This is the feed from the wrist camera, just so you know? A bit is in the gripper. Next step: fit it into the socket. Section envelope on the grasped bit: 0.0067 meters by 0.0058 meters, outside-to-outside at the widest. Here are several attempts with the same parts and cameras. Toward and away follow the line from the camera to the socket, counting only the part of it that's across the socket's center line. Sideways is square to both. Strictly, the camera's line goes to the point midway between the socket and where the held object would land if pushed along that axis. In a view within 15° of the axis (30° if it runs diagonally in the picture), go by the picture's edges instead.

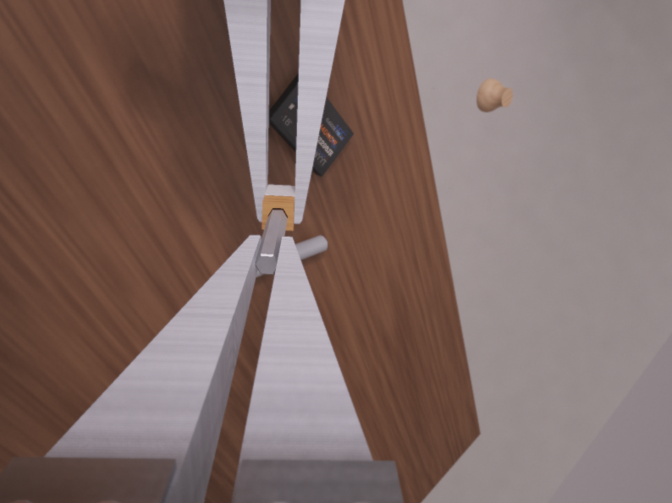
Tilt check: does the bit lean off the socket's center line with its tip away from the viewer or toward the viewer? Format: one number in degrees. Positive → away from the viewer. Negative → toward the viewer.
0
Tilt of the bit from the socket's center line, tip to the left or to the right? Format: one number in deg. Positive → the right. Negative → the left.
0
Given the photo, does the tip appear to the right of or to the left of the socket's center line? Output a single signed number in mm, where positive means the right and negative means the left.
0.0
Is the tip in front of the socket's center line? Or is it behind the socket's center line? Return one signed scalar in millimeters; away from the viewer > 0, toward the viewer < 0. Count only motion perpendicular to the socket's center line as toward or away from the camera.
0.0
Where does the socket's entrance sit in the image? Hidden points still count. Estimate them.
[277, 216]
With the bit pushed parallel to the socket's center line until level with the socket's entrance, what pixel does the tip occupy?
[277, 216]
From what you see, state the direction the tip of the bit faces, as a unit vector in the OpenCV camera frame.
[-0.04, -0.38, 0.92]

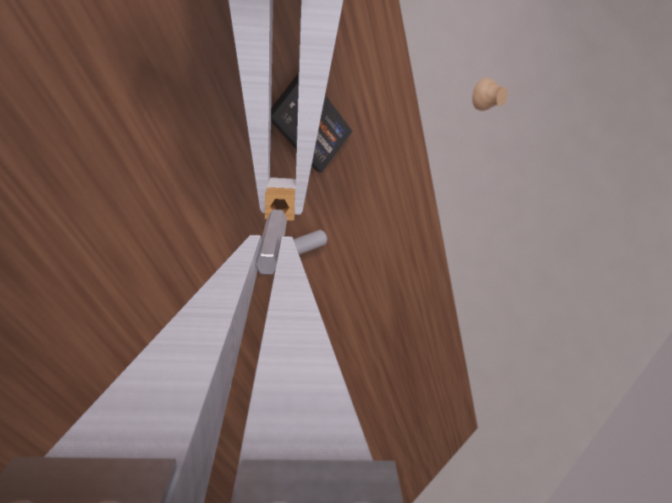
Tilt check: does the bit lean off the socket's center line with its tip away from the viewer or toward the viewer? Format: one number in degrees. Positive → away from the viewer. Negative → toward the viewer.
0
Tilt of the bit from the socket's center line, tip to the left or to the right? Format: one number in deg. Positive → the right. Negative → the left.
0
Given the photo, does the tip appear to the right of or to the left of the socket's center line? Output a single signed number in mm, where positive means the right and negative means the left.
0.0
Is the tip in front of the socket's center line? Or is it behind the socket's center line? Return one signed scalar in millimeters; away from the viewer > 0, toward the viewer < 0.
0.0
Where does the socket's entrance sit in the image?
[279, 207]
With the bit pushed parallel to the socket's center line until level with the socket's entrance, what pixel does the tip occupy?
[279, 207]
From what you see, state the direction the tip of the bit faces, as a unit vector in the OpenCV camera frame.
[-0.05, -0.39, 0.92]

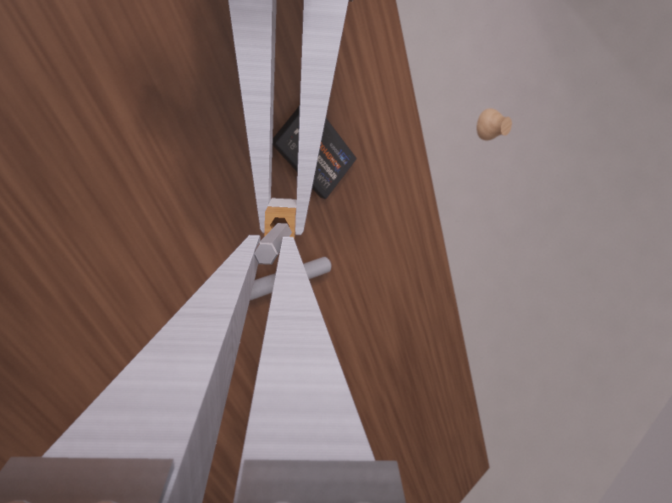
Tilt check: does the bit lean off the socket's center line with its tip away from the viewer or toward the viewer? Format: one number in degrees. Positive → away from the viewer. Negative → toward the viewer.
6
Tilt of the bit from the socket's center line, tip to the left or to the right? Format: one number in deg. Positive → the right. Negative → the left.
4
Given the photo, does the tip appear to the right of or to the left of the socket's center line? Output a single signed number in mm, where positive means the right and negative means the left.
1.5
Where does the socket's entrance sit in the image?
[279, 225]
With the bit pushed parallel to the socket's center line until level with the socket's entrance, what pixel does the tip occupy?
[284, 226]
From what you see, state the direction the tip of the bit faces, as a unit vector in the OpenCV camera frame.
[0.00, -0.19, 0.98]

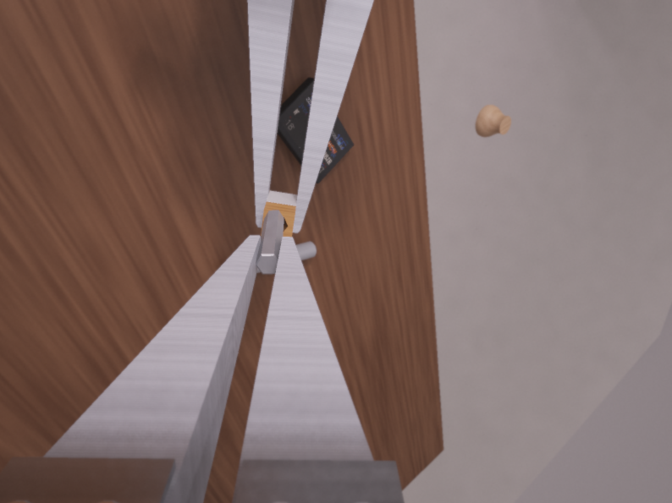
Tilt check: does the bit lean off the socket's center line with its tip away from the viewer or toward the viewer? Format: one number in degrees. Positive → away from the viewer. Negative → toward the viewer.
1
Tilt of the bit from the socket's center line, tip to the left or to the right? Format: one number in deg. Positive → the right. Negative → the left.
-2
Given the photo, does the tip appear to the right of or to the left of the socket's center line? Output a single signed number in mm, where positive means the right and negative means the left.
-1.7
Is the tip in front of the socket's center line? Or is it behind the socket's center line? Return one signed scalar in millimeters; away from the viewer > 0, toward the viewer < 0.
-2.3
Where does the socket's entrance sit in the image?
[277, 224]
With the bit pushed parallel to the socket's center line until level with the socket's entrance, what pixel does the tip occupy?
[274, 217]
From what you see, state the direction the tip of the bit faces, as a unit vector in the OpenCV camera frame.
[-0.08, -0.38, 0.92]

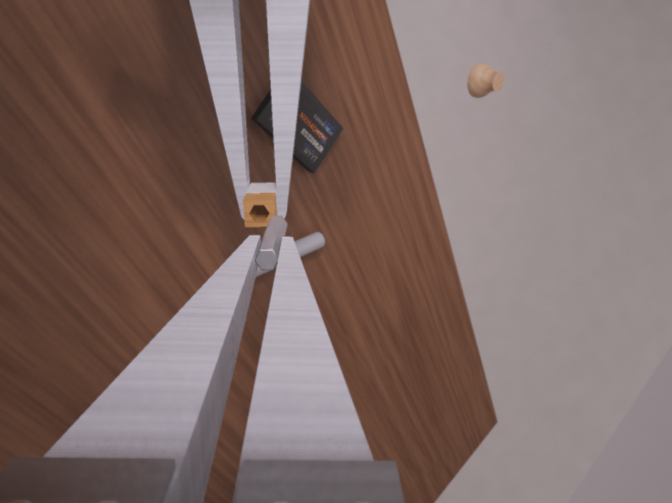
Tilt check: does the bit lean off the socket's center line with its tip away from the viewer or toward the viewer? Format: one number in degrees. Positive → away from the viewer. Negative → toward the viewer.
5
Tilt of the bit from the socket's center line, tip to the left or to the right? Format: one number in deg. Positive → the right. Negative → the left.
2
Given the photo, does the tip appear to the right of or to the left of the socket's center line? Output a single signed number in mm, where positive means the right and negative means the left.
6.9
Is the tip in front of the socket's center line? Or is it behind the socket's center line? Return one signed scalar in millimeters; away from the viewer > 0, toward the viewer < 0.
0.5
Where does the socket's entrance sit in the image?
[259, 213]
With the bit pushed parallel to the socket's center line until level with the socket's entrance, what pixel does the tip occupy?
[278, 220]
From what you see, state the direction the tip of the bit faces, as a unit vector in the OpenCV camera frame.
[-0.05, -0.30, 0.95]

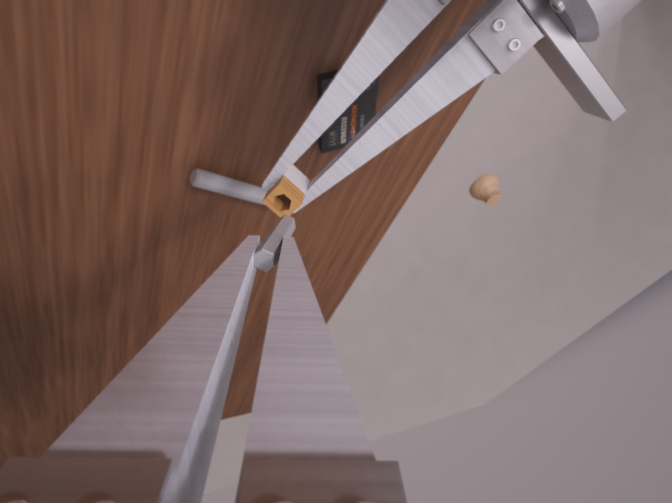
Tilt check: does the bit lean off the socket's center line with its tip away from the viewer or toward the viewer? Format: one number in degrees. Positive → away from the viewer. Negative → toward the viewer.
11
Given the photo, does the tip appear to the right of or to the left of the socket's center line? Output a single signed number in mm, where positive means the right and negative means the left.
4.2
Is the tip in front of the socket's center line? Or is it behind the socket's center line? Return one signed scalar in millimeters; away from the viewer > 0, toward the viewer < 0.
1.7
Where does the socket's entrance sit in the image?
[282, 202]
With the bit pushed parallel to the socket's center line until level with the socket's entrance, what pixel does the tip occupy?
[291, 211]
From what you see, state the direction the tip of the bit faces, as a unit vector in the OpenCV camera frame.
[0.06, -0.31, 0.95]

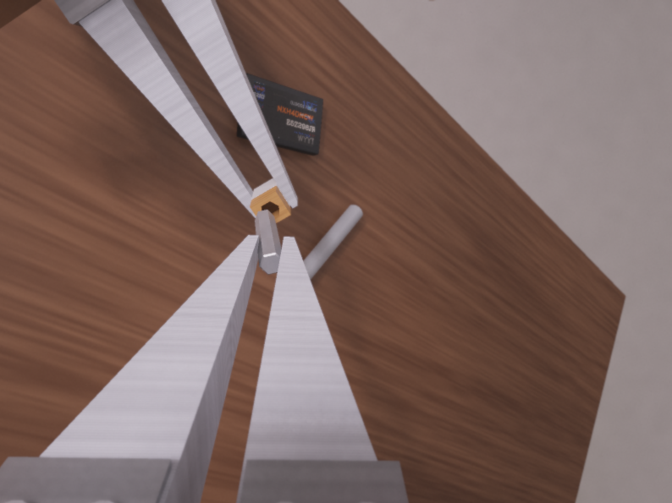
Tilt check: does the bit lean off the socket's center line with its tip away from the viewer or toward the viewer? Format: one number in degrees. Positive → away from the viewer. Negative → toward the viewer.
1
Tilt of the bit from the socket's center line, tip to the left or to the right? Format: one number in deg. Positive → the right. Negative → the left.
-5
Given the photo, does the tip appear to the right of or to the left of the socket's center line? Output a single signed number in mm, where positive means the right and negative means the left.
-1.7
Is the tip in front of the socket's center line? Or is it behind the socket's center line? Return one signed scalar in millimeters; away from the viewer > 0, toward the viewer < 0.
1.1
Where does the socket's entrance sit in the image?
[270, 210]
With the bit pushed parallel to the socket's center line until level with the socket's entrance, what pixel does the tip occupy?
[265, 213]
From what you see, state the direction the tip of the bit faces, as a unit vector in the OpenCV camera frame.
[-0.19, -0.38, 0.91]

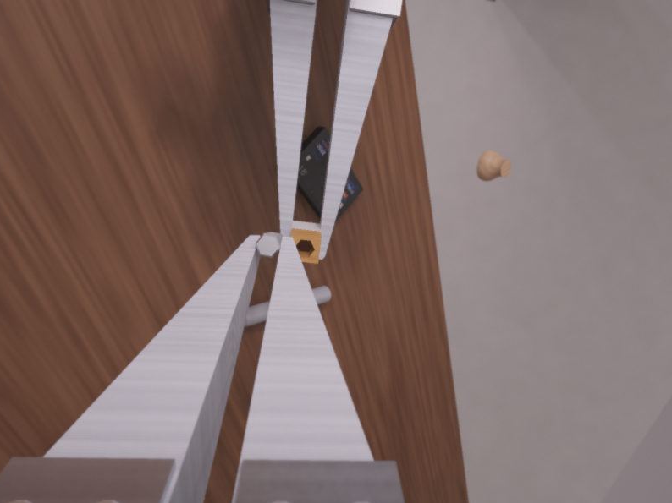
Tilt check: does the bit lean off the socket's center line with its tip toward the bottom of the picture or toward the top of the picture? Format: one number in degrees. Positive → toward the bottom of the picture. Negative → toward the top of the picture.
11
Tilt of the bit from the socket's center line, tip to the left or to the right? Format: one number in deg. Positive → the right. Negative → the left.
-1
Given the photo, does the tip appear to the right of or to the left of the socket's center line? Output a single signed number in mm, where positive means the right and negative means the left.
-9.8
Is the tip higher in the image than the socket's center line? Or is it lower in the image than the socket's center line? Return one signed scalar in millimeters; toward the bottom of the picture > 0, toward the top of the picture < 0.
-2.8
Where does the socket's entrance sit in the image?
[304, 248]
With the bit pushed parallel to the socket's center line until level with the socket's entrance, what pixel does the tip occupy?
[275, 241]
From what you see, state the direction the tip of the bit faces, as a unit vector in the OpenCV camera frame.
[-0.07, -0.05, 1.00]
